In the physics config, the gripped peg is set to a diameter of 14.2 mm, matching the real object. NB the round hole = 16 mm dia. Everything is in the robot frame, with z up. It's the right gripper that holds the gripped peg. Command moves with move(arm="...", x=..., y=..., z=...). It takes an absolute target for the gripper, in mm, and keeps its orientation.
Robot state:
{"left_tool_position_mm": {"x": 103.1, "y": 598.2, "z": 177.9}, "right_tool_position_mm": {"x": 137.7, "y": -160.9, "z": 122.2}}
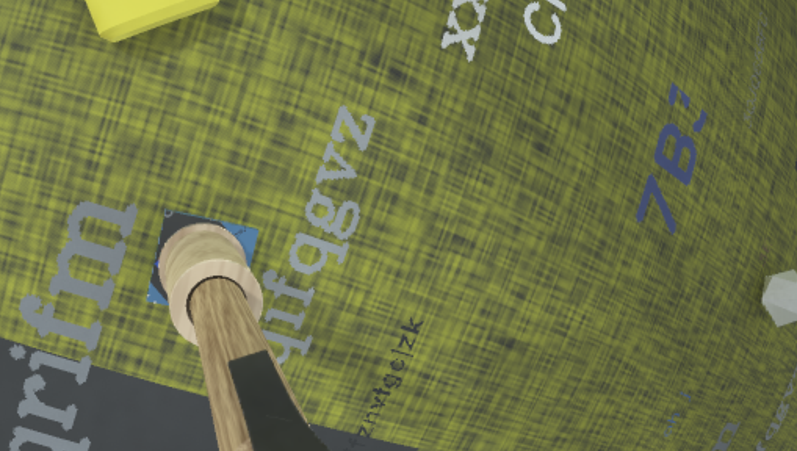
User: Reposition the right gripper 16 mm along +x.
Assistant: move(arm="right", x=153.7, y=-160.9, z=122.2)
